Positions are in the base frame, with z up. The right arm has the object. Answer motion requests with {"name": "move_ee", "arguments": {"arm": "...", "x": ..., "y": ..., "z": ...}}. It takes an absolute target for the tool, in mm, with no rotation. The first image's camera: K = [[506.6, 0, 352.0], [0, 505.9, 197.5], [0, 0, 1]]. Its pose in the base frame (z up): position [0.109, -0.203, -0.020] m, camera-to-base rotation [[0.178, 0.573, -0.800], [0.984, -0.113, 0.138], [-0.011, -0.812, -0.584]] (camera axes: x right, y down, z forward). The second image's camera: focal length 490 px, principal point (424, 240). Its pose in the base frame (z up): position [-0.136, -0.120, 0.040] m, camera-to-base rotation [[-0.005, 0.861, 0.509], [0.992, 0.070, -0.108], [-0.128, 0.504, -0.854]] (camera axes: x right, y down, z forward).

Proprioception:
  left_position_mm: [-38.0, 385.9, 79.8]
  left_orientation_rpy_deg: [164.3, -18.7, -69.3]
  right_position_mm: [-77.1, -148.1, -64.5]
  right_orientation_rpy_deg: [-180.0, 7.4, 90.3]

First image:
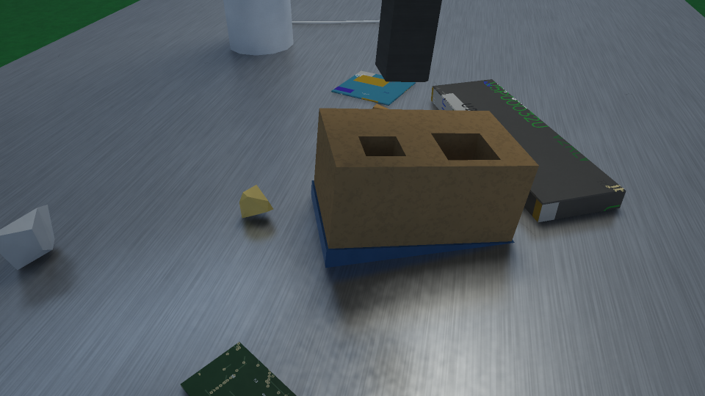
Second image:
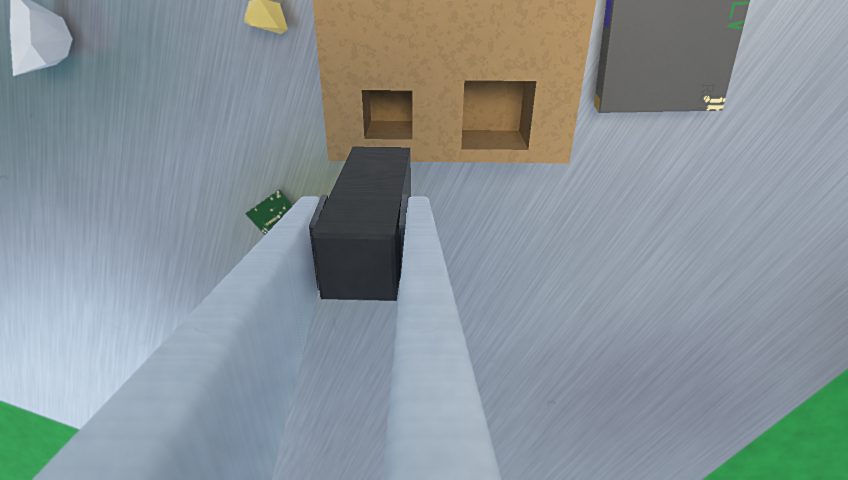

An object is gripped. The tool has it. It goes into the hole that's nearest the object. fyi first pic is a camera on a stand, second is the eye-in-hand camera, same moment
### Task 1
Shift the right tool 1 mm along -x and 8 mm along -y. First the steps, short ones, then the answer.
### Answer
Now at [-77.1, -148.1, -64.5]
Move by [-1.0, -8.0, 0.0]
x: -77.1 - 1.0 = -78.1
y: -148.1 - 8.0 = -156.1
z: -64.5 + 0.0 = -64.5
Answer: {"name": "move_ee", "arguments": {"arm": "right", "x": -78.1, "y": -156.1, "z": -64.5}}
